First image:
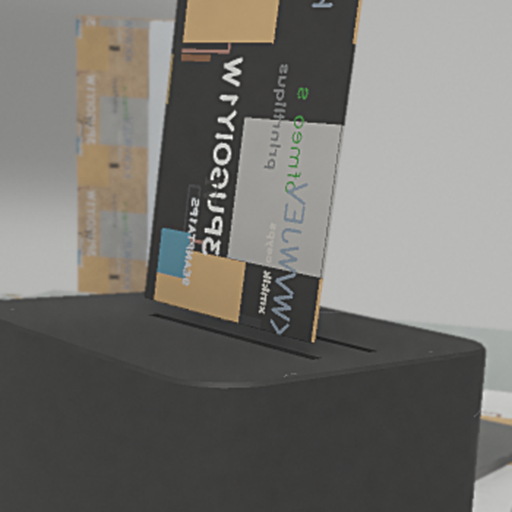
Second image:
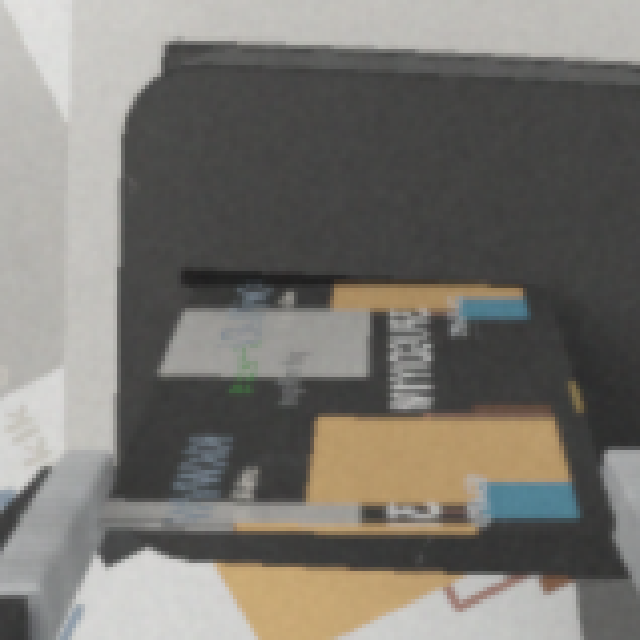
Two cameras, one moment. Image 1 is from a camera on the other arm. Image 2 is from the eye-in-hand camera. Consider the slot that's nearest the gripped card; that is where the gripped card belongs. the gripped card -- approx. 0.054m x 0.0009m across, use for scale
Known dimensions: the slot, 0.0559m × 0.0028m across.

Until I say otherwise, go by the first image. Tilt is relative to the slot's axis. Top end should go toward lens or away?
toward
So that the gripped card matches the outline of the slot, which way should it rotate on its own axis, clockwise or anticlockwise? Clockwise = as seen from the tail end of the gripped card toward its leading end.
Clockwise
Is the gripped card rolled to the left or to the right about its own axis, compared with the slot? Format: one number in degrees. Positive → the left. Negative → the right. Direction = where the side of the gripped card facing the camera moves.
-3
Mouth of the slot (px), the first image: (228, 334)
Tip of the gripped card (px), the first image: (222, 318)
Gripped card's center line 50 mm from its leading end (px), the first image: (253, 72)
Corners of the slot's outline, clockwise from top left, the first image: (147, 314), (158, 313), (322, 358), (312, 359)
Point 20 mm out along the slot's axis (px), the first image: (230, 238)
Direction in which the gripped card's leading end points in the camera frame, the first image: [-0.15, 0.97, 0.17]
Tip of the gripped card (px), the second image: (370, 288)
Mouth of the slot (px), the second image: (359, 285)
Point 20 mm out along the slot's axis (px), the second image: (359, 311)
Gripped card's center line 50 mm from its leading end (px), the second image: (363, 404)
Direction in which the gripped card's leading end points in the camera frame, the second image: [0.02, -0.29, 0.96]
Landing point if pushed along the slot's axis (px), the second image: (370, 284)
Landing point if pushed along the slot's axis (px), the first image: (222, 333)
